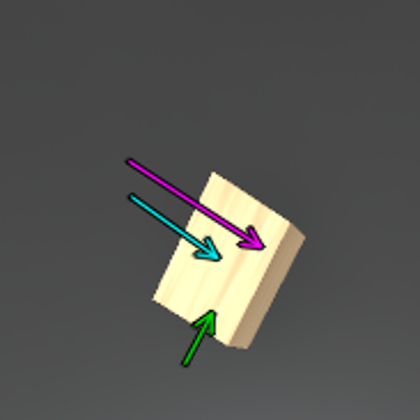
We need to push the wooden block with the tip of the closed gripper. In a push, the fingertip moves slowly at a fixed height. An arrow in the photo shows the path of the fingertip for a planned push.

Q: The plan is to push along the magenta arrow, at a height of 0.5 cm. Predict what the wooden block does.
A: It slides, and turns clockwise by about 50° (seen from above).
